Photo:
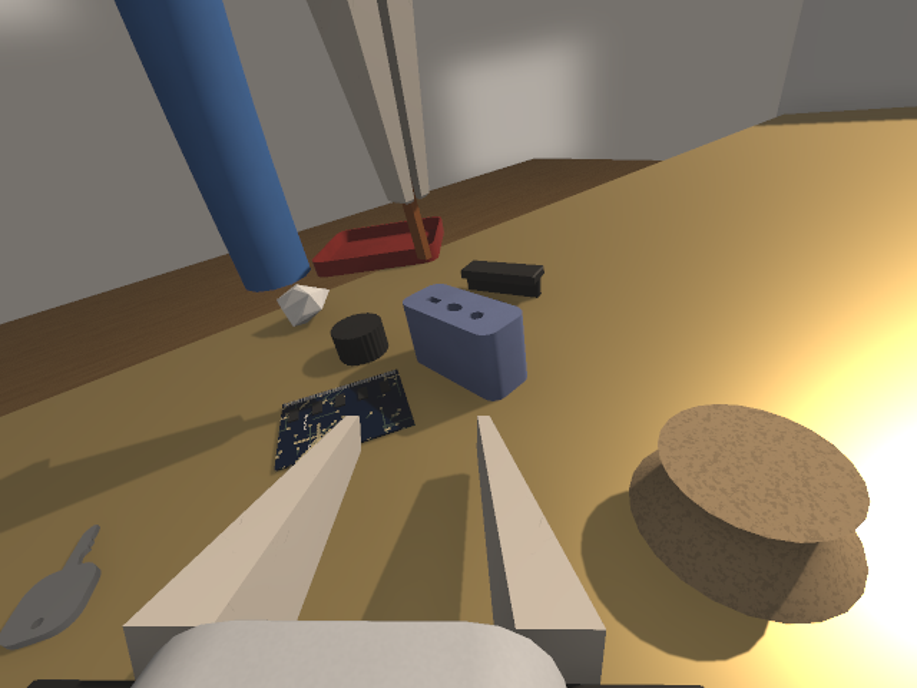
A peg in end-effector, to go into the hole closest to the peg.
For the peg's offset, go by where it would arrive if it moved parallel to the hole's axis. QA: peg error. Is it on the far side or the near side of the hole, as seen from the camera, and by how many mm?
Near side, 4.3 mm

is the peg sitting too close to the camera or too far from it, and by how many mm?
too close to the camera, 4.3 mm

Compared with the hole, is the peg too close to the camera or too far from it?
Too close

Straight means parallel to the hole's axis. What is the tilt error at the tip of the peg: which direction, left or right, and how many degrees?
Right, 4°

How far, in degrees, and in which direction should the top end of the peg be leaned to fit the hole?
4° to the right

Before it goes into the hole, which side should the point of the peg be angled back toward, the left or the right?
It should be angled back toward the left.
